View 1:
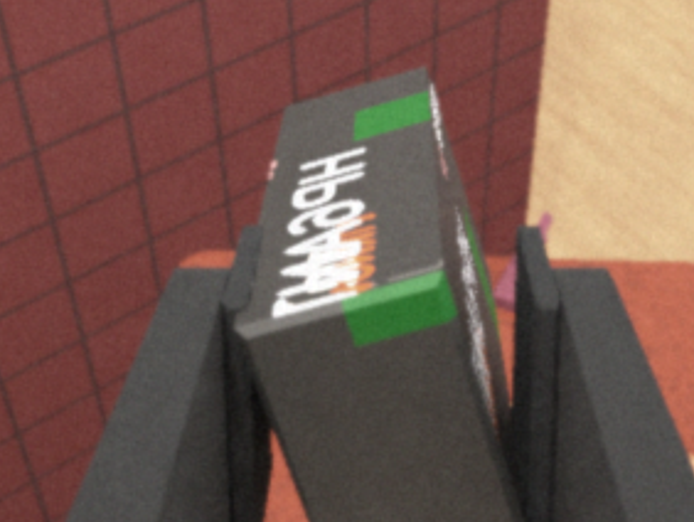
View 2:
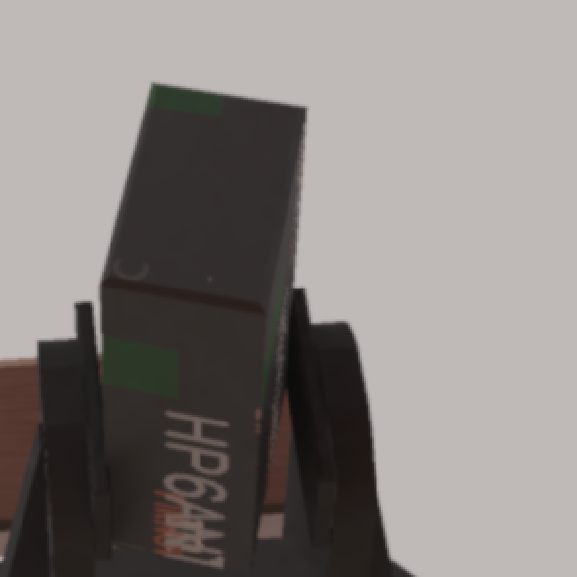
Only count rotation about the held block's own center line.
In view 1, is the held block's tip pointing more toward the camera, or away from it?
away
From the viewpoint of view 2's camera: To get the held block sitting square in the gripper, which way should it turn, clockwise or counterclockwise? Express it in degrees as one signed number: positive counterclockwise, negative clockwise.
17
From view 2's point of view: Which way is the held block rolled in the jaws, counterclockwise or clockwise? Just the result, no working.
clockwise
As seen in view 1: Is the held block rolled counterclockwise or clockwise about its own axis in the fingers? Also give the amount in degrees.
counterclockwise, 17 deg
